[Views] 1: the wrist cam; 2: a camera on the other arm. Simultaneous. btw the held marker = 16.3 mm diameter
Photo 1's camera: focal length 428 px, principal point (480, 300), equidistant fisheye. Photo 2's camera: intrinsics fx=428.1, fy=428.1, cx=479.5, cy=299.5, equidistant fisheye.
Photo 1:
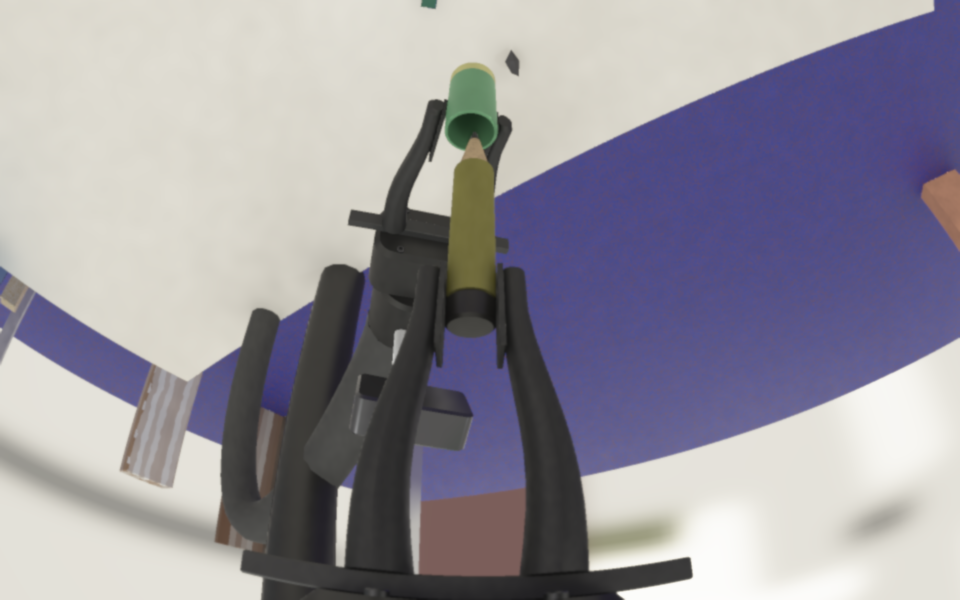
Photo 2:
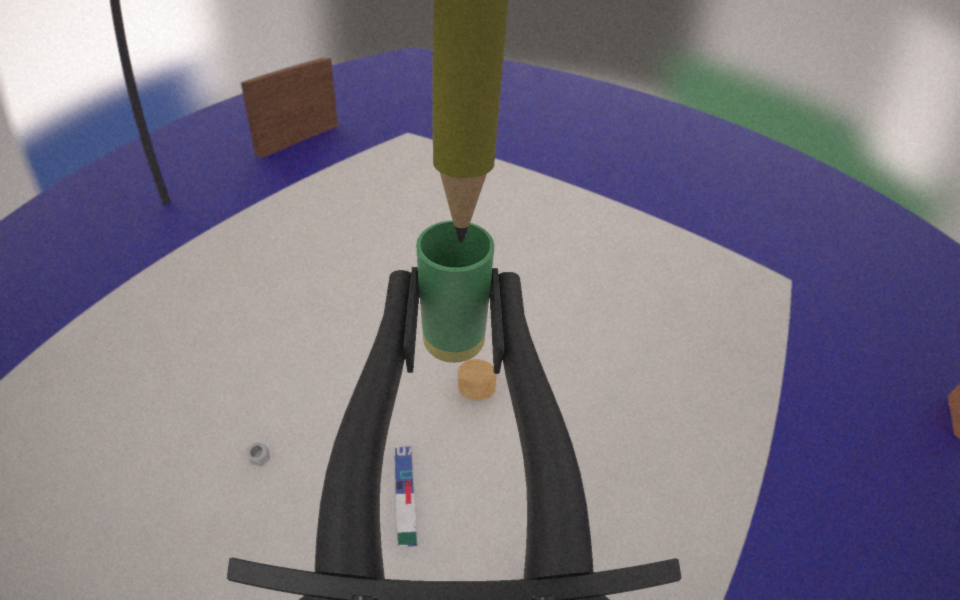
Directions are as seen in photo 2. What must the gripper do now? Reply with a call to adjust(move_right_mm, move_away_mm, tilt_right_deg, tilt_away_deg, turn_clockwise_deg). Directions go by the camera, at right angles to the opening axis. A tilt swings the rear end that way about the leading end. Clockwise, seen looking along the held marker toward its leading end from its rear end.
adjust(-1.7, -0.4, 0, 0, 0)
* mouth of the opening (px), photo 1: (470, 132)
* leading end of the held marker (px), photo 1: (474, 133)
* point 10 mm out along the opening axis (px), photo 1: (470, 145)
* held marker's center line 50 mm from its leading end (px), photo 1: (472, 212)
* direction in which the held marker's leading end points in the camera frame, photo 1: [0.01, -0.86, 0.52]
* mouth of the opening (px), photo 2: (455, 243)
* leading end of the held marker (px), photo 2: (461, 240)
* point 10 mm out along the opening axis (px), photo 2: (455, 217)
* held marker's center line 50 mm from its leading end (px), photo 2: (466, 83)
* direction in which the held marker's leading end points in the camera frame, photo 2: [-0.05, 0.67, 0.74]
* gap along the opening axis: 0.07 cm
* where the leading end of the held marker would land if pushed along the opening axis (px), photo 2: (460, 242)
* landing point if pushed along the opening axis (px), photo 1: (474, 132)
